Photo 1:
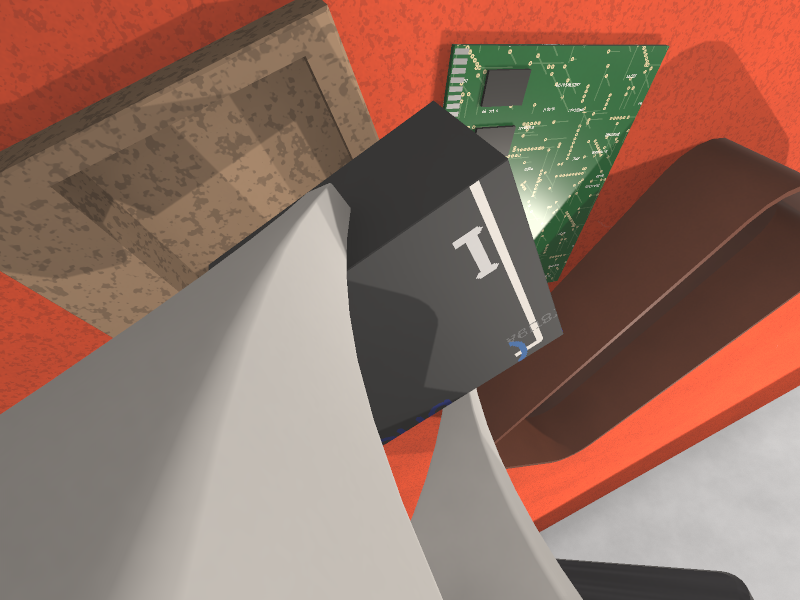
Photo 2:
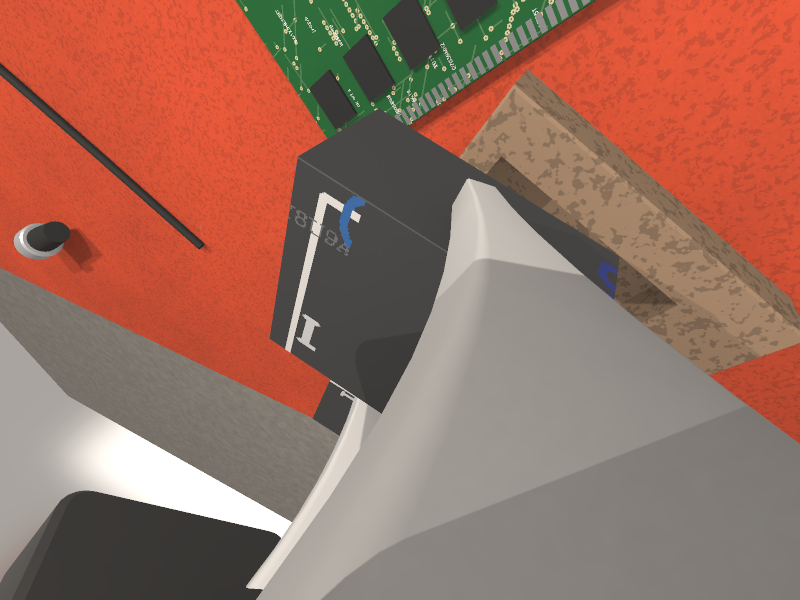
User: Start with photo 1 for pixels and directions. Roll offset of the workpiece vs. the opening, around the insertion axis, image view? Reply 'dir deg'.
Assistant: ccw 9.2
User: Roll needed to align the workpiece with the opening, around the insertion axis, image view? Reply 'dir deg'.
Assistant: cw 9.2
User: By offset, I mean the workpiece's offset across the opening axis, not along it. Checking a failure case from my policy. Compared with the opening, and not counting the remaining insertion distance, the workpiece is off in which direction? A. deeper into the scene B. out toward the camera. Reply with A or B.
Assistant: A
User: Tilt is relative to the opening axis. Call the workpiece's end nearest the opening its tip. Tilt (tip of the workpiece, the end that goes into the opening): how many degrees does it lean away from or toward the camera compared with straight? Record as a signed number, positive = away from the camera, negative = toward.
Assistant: 1.7°
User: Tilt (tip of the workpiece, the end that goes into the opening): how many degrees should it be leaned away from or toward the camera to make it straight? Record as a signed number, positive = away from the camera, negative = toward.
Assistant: -1.7°
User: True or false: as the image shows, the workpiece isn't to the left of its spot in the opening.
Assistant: True
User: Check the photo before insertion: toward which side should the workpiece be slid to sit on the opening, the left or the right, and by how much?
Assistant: The left, 23 mm
